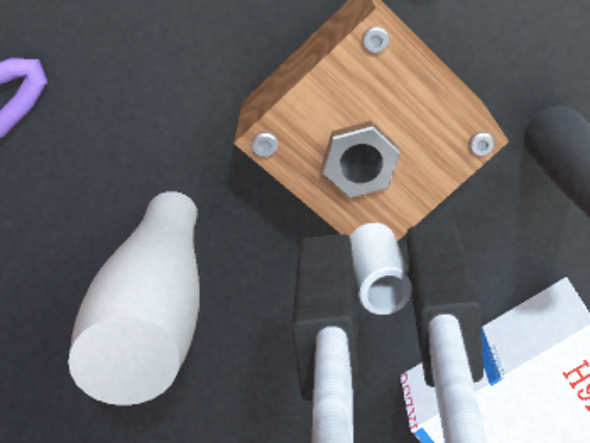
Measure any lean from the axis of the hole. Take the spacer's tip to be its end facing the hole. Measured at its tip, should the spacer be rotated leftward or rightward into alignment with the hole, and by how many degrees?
Rightward, 5°
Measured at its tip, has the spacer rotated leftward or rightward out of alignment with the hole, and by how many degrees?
Leftward, 5°
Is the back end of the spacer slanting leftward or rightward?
It slants rightward.
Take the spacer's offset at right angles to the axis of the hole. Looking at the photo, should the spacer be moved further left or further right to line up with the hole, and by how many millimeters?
Further right, 1.2 mm
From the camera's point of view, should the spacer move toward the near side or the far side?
Toward the near side.
